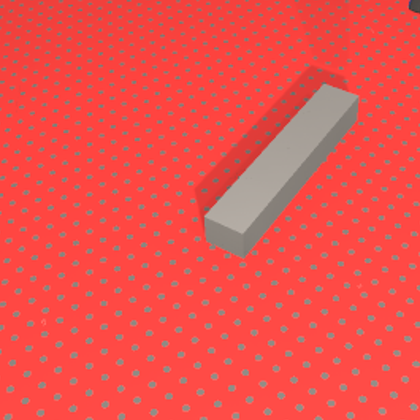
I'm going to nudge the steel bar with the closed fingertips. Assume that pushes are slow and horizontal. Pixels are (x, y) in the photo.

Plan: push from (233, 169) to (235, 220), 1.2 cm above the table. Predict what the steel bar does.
It slides, and turns counterclockwise by about 15° (seen from above).
